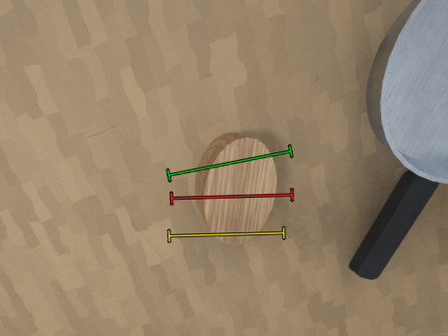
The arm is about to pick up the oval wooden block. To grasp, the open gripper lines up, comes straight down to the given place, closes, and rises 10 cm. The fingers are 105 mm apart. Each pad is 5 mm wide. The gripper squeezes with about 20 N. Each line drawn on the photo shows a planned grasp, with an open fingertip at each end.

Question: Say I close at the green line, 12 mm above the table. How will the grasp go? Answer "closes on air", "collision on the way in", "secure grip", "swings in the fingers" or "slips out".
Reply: secure grip
